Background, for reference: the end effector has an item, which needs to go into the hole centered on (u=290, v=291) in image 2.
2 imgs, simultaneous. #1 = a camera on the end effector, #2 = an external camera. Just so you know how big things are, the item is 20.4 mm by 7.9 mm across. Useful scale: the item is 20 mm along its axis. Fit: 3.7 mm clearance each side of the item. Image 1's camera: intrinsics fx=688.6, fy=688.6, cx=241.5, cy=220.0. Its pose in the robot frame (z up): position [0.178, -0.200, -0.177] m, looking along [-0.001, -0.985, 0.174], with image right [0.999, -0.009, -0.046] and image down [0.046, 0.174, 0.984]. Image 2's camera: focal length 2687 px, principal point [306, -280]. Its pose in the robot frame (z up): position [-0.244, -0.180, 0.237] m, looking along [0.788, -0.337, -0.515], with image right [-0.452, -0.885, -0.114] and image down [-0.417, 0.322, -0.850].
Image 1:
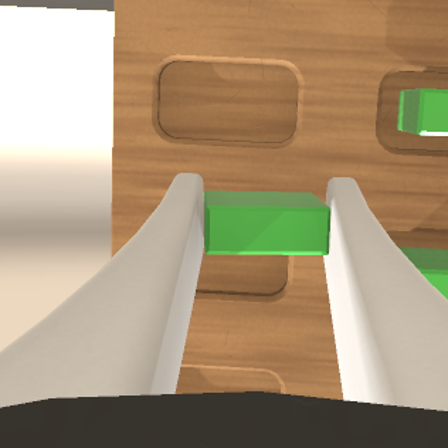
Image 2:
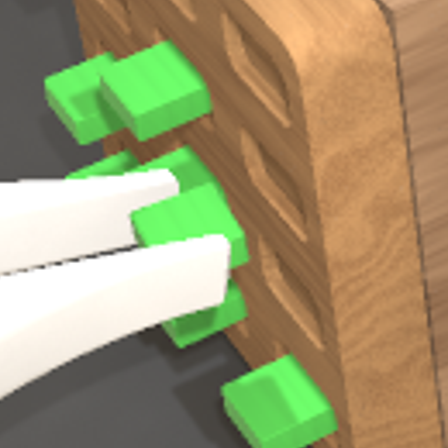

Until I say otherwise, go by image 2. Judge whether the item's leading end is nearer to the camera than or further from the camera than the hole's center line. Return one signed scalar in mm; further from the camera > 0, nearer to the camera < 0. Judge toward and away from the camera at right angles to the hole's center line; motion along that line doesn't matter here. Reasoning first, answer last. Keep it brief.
Leading end at [231, 220], hole at [290, 291]
Gap along the axis ≈ 8.4 mm
Pushed straight in, it lands at [265, 205]
Its miss has a component of 11.3 px nearer to the camera
Scale that way ≈ 1.27 px/mm
Offset = 11.3 / 1.27 = 8.9 mm
=> -8.9
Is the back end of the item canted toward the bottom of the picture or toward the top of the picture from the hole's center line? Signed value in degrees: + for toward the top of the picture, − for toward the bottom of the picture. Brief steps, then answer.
Leading end at [231, 220]
10 mm back along its center line: [189, 236]
If it were straight, that would be at [191, 239]
The difference has a component of 3.2 px toward the top of the picture
At about 4.66 px/mm, that's 3.2 / 4.66 = 0.7 mm
Its back end leans asin(0.7 / 10) = 4° that way, so its leading end points toward the bottom of the picture
=> +4
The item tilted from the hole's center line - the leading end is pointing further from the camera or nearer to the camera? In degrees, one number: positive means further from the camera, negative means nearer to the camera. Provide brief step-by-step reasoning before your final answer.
If it were straight, the item would be seen about 75° from end-on
It's seen about 79° from end-on
Its back end leans 79 - 75 = 4° further from the camera, so its leading end points nearer to the camera
=> -4
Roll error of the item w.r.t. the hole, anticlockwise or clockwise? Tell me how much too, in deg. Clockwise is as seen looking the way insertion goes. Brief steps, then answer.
Across its leading end, its midline runs from [229, 208] to [233, 232]
Matched to the hole, that would run from [229, 209] to [233, 232]
So it's rolled about 1° anticlockwise
=> Anticlockwise, 1°
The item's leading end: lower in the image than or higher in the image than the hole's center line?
Higher
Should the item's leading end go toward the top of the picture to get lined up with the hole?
No
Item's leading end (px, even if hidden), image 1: [257, 211]
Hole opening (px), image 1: [227, 102]
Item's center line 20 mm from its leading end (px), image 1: [268, 231]
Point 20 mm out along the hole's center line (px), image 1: [220, 102]
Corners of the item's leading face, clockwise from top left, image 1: [206, 193], [308, 194], [307, 230], [206, 229]
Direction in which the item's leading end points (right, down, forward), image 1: [-0.07, -0.17, 0.98]
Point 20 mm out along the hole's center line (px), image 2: [211, 329]
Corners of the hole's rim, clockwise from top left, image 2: [257, 230], [317, 302], [324, 353], [266, 281]
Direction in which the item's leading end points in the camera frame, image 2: [0.92, -0.29, 0.27]
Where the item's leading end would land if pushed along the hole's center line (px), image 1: [257, 205]
